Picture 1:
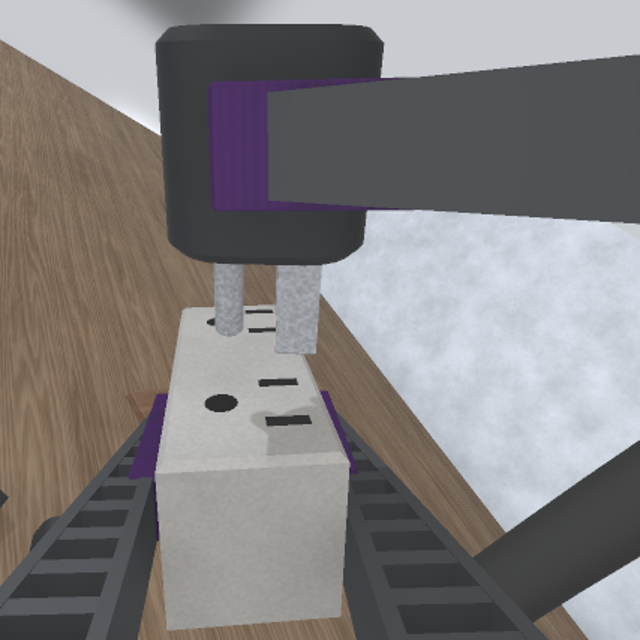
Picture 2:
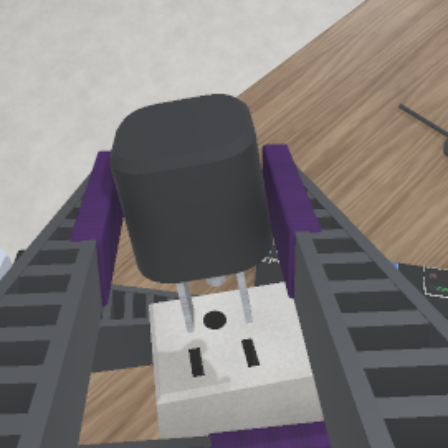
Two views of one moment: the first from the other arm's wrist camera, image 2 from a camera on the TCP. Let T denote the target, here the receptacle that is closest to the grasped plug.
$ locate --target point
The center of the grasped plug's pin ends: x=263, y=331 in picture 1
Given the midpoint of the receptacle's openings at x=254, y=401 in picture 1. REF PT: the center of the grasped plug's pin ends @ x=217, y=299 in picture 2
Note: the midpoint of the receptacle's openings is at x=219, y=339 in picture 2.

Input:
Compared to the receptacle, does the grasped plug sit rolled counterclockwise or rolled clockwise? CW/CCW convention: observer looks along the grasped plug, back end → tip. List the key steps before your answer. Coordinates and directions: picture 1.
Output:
Across its tip, its midline runs from x=215, y=330 to x=311, y=333
Matched to the receptacle, that would run from x=215, y=333 to x=311, y=330
So it's rolled about 7° clockwise
=> Clockwise

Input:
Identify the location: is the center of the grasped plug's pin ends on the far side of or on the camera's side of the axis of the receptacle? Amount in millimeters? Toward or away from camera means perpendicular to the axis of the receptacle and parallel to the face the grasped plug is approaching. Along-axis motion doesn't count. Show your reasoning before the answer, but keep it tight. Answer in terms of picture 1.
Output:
Picture 1: tip at x=263, y=331, receptacle at x=254, y=401
Picture 2: tip at x=217, y=299, receptacle at x=219, y=339
Let g be the gap along the axis, d the offset away from picture 1's camera, and s the offset to the right in picture 1
s ≈ 1.7 mm
In picture 1 it looks 11.5 mm out along the axis: 0.85 g + 0.52 d - 0.01 s = 11.5
In picture 2 it looks 0.3 mm across the axis (right is positive): 1.0 d + 0.04 s = 0.3
Solving: g = 13.4 mm, d = 0.2 mm
=> 0.2 mm to the far side

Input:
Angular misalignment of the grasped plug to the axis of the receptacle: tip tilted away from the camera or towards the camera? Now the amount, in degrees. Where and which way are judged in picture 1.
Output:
7° away

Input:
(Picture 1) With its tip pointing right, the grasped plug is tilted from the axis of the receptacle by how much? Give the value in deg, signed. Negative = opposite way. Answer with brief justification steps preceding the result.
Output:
Tip at x=263, y=331
30 mm back along its center line: x=266, y=152
If it were straight, that would be at x=263, y=150
The difference has a component of 3.1 px right
At about 6.69 px/mm, that's 3.1 / 6.69 = 0.5 mm
Its back end leans asin(0.5 / 30) = 1° that way, so its tip points left
=> -1

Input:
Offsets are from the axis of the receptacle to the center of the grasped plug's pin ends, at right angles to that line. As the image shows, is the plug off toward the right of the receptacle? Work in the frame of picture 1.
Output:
Yes

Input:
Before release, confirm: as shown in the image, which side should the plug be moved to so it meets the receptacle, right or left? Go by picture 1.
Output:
Left

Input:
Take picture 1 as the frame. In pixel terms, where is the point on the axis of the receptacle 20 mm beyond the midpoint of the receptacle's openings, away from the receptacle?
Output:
x=253, y=295

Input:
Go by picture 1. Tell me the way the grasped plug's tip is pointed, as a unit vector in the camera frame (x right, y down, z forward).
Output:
[0.00, 0.92, 0.39]

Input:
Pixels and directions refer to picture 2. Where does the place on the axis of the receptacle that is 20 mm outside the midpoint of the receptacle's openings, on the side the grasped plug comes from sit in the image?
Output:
x=214, y=270

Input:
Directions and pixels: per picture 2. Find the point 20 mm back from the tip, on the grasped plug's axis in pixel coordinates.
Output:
x=202, y=227

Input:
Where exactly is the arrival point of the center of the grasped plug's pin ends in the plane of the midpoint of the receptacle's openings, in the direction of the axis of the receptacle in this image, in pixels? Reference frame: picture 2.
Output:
x=220, y=344

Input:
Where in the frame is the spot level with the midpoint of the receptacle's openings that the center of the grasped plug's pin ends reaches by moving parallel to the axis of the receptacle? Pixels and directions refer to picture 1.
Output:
x=263, y=400

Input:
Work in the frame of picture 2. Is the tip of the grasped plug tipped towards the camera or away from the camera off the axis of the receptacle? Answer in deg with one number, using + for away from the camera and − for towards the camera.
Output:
1

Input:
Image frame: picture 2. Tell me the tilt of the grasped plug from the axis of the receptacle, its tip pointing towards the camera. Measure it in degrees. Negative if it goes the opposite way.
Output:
-1
